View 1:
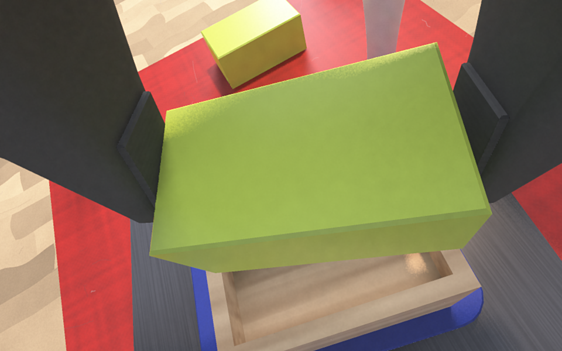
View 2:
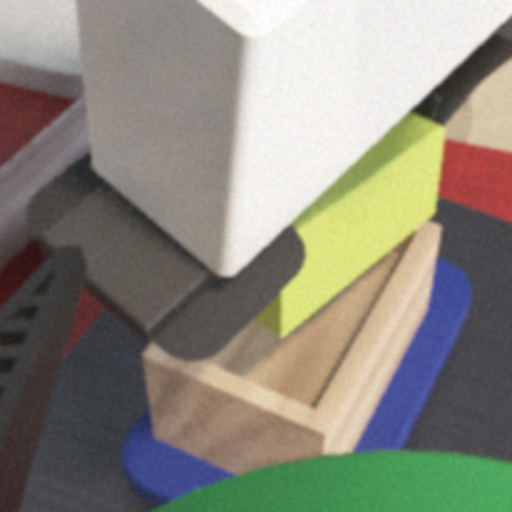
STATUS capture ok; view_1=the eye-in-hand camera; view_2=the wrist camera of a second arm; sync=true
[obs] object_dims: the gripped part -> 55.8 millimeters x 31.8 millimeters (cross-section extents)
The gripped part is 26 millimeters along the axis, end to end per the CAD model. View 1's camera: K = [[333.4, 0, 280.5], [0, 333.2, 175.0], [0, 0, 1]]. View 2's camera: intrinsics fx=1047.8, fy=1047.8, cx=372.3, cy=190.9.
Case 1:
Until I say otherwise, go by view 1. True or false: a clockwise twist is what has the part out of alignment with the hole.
True

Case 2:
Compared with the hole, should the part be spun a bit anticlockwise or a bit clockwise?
anticlockwise

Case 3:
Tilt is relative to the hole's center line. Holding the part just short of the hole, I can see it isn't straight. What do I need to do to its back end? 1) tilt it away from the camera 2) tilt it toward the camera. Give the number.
1

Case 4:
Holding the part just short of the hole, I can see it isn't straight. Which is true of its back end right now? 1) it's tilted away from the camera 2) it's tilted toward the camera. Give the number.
2

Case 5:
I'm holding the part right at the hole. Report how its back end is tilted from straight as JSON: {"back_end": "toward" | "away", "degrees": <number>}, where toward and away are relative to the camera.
{"back_end": "toward", "degrees": 4}

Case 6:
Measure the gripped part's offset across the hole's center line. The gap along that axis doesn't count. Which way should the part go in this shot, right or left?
It should go left.

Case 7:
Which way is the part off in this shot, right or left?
It's off to the right.

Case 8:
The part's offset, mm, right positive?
5 mm

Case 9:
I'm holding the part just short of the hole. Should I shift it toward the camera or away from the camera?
I should shift it toward the camera.

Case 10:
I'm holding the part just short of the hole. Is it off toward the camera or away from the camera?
It's off away from the camera.

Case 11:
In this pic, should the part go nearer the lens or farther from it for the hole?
Nearer

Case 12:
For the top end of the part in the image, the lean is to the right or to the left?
left

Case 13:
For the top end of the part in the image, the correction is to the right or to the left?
right

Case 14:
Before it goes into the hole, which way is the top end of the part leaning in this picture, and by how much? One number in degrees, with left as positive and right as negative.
7°
